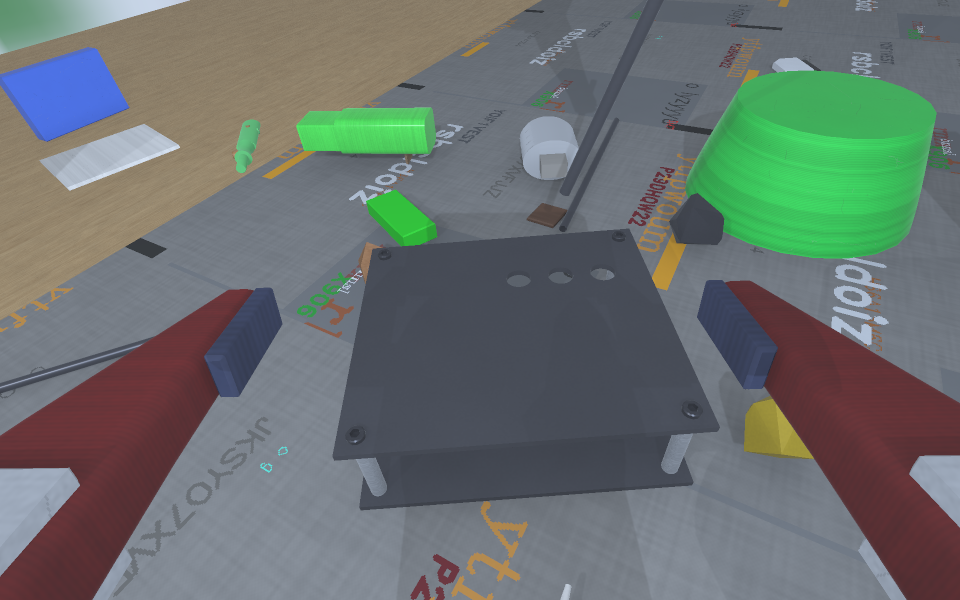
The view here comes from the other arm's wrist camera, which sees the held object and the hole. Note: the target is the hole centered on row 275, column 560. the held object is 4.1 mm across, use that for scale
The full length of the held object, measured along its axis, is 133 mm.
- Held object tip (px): [564, 192]
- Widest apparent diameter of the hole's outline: 25 px
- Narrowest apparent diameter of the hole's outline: 16 px
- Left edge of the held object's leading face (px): [559, 190]
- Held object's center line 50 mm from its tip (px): [630, 53]
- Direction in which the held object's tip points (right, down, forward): [-0.25, 0.62, 0.74]
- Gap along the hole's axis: 21 mm
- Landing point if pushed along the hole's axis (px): [561, 240]
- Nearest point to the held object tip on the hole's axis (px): [563, 226]

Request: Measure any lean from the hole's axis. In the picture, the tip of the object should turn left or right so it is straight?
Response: right

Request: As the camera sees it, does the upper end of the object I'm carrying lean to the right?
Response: Yes

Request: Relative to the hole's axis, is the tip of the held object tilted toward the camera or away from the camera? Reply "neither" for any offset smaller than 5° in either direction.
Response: neither

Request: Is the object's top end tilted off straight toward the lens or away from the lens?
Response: Toward the lens, 4 degrees.

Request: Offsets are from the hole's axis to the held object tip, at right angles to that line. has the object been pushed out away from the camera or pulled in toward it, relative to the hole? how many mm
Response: pushed out away from the camera, 21 mm

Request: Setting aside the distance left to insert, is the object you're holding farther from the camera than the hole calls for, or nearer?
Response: Farther
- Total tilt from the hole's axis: 19°
